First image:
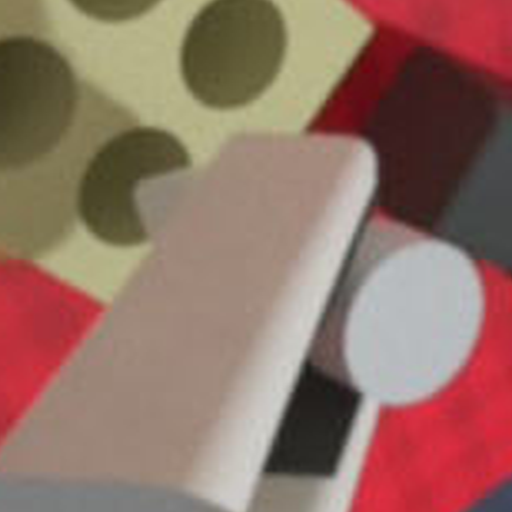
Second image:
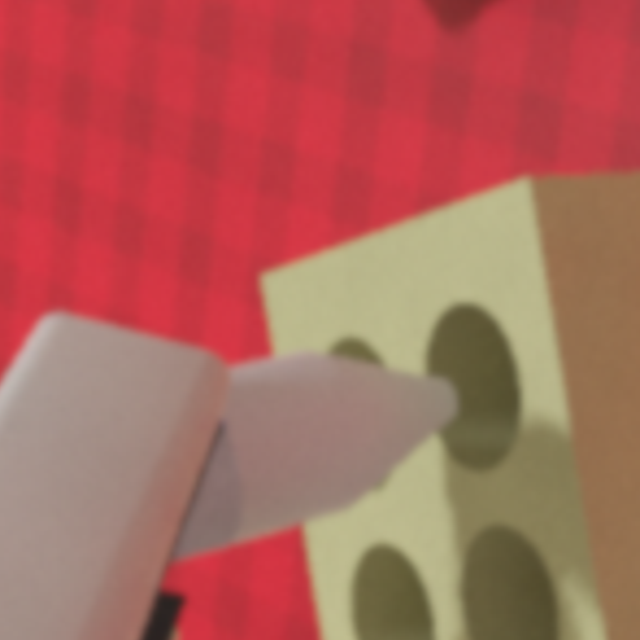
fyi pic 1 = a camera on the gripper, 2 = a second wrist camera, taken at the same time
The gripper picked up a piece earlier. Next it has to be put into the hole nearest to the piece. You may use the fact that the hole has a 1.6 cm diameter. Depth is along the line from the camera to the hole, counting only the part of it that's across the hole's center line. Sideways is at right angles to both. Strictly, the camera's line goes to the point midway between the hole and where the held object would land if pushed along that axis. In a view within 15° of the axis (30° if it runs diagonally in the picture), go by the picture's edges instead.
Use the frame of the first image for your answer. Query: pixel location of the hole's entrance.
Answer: [137, 187]

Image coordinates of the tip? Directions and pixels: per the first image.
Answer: [147, 193]

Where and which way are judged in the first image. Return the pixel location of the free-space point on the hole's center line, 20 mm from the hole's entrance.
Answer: [236, 248]

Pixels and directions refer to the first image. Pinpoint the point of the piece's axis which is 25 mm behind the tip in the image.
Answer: [266, 251]

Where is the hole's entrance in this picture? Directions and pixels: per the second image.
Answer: [471, 387]

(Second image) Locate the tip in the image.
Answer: [446, 398]

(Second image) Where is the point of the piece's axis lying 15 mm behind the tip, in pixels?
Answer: [304, 436]

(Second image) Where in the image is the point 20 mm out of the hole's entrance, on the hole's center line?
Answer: [283, 410]

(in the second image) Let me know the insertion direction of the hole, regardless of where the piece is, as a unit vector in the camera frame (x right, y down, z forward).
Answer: [0.76, -0.15, 0.63]

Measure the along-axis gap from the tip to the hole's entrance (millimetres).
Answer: 3.0 mm

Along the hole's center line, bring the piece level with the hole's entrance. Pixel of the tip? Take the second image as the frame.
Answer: [472, 395]

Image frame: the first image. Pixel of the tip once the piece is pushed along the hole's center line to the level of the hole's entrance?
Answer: [133, 184]

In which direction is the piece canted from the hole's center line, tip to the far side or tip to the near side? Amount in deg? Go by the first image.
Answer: far side, 6°

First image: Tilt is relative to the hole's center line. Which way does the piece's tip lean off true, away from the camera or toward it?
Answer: Away

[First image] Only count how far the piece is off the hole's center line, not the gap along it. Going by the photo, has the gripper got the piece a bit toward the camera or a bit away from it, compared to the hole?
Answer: A bit toward the camera, 0.7 mm.

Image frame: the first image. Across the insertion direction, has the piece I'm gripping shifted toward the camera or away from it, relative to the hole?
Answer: It has shifted toward the camera.

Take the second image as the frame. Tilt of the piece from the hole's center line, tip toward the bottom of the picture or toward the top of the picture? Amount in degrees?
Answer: up, 7°

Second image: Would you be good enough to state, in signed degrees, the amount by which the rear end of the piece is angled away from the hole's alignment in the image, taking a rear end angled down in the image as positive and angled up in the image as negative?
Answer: +7°
